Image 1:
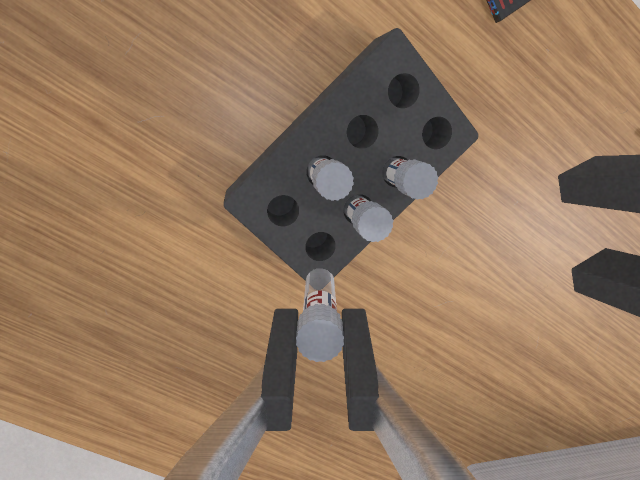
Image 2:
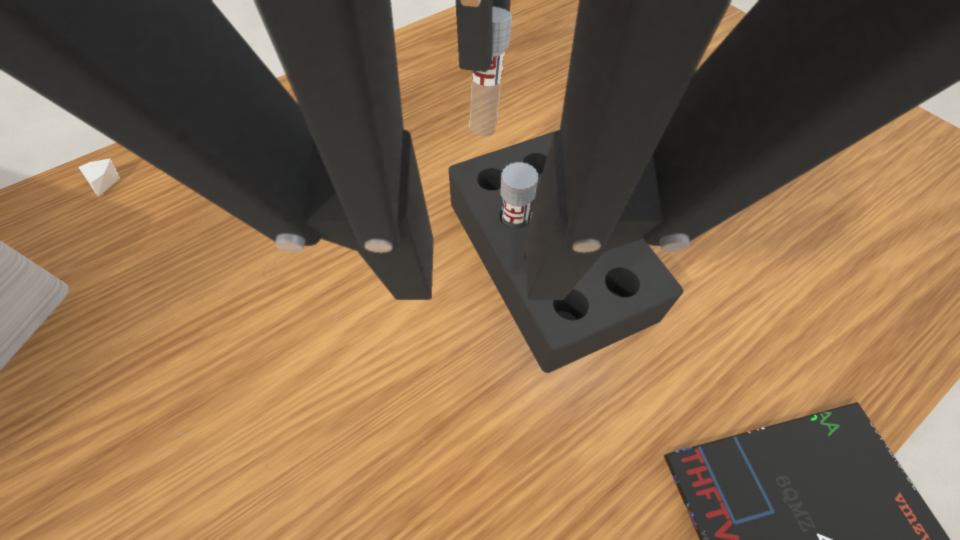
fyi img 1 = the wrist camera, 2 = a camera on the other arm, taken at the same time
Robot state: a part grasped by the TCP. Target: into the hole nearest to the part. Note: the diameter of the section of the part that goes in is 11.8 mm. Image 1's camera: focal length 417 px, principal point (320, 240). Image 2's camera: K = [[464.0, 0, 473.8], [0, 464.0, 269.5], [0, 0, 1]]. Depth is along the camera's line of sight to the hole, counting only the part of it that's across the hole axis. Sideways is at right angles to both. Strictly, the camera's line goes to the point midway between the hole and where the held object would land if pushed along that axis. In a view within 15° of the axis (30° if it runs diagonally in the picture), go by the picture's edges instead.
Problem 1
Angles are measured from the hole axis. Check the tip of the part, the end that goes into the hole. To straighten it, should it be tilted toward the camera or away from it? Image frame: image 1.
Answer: Toward the camera
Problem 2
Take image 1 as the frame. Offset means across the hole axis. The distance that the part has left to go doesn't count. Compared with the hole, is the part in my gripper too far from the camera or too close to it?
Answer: It's too far from the camera.
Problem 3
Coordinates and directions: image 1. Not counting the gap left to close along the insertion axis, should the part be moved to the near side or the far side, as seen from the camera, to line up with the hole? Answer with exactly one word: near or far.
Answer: near
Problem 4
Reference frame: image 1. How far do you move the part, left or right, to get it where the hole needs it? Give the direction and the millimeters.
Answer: 7 mm right
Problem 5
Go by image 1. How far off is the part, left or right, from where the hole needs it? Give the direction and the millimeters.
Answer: 7 mm left
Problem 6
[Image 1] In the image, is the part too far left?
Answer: Yes
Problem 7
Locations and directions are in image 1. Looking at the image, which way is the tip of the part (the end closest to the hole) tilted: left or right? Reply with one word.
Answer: right
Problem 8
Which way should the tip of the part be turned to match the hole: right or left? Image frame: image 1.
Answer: Left
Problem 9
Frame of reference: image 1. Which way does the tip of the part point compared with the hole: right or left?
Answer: Right
